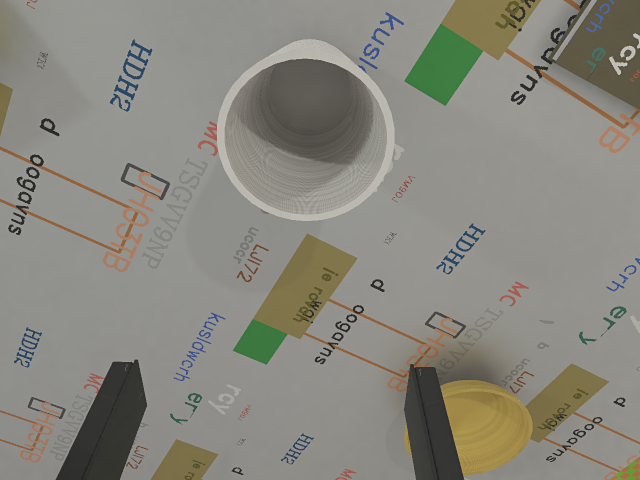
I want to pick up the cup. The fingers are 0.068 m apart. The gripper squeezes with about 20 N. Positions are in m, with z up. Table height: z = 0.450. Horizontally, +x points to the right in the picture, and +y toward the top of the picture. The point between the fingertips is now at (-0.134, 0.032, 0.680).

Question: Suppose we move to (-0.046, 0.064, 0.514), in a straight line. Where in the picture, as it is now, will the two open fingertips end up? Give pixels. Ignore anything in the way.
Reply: (406, 91) and (543, 93)

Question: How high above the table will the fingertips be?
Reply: 0.064 m

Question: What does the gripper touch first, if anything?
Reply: The cup

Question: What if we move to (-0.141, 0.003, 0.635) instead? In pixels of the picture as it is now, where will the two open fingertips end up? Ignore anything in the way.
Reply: (173, 349) and (363, 353)

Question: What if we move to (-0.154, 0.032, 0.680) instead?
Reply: (63, 382) and (327, 386)
